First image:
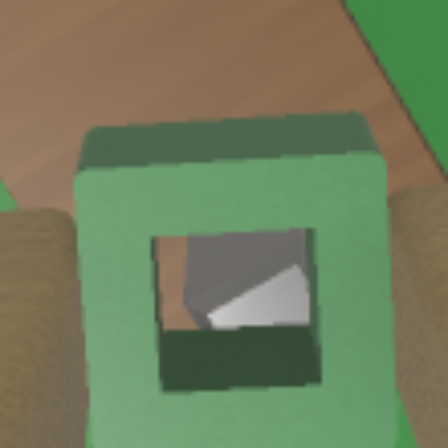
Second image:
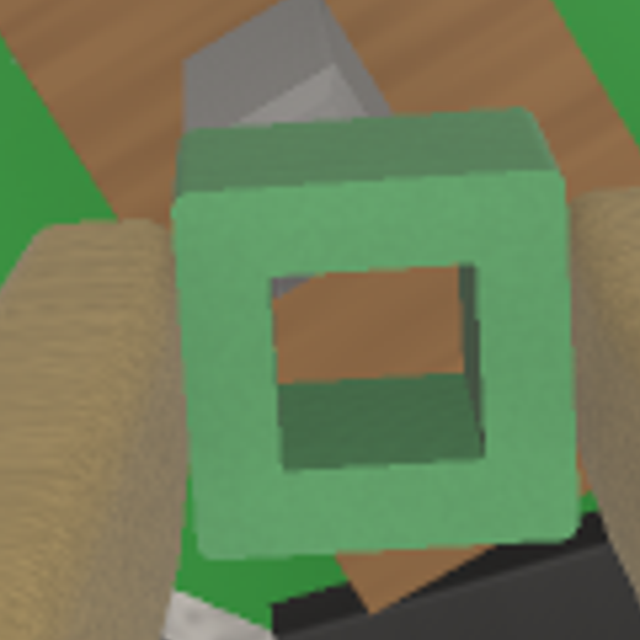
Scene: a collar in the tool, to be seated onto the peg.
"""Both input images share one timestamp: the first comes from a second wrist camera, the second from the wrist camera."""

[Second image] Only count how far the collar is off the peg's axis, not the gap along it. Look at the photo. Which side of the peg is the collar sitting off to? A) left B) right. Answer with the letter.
B
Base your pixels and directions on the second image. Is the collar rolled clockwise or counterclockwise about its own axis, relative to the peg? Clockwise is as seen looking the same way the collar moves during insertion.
clockwise
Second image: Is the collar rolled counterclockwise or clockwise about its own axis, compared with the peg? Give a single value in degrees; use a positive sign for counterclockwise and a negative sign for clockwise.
-27
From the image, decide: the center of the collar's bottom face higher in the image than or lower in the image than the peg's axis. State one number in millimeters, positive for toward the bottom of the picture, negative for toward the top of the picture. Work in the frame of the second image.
6.8
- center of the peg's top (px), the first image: (278, 332)
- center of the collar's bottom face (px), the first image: (231, 255)
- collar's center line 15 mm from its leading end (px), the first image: (236, 303)
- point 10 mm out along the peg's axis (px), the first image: (281, 368)
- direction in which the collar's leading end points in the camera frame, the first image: [0.06, -0.22, 0.97]
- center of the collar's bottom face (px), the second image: (365, 289)
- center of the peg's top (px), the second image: (305, 188)
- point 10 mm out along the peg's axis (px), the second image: (312, 224)
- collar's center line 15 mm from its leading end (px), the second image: (375, 357)
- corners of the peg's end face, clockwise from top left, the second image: (214, 167), (328, 98), (396, 209), (283, 275)
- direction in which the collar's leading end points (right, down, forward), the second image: [0.04, -0.25, 0.97]
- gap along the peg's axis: 0.5 mm
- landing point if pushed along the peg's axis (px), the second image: (365, 287)
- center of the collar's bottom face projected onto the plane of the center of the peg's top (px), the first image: (231, 254)
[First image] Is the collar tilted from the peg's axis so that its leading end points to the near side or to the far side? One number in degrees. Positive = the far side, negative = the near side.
1
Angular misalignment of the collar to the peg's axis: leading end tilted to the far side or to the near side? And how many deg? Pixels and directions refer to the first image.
far side, 1°
